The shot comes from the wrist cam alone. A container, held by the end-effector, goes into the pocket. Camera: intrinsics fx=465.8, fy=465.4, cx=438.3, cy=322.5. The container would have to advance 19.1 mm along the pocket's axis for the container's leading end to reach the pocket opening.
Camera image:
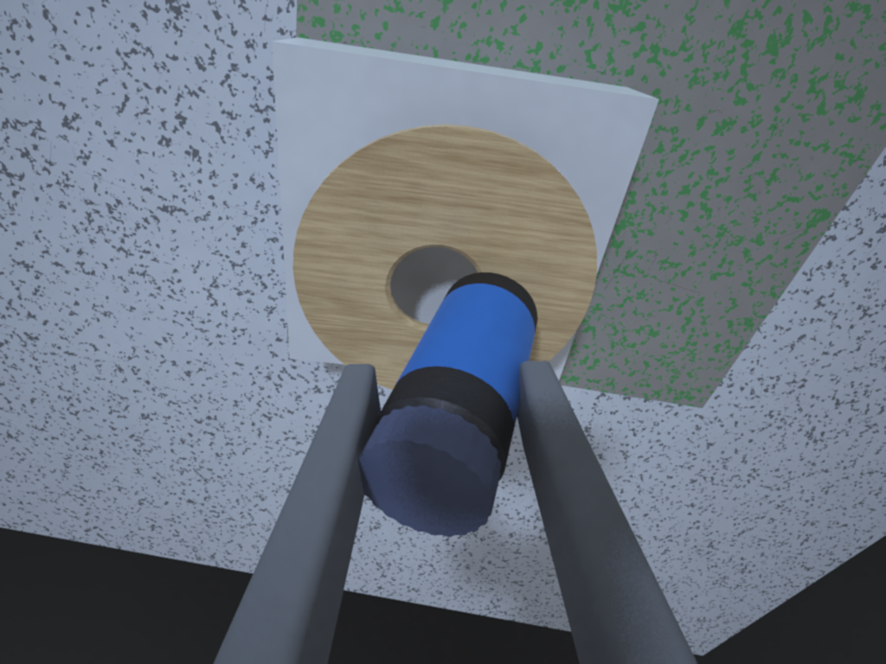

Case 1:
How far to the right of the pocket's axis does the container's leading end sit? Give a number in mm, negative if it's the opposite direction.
22.3
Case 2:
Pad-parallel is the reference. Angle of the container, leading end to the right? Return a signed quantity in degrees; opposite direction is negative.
16
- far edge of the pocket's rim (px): [439, 328]
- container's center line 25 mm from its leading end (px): [476, 348]
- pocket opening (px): [435, 291]
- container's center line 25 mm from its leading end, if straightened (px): [496, 349]
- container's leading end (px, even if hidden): [490, 312]
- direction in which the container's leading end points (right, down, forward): [0.29, -0.53, 0.80]
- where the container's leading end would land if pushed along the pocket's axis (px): [486, 289]
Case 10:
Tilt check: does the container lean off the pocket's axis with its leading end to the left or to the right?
right
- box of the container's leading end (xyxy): [449, 274, 532, 346]
